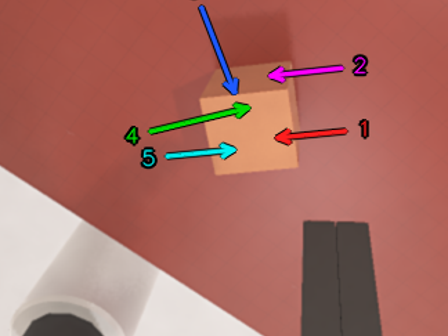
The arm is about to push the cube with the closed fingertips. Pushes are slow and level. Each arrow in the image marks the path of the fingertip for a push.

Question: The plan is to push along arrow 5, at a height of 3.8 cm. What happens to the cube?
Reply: It slides, and turns counterclockwise by about 20° (seen from above).
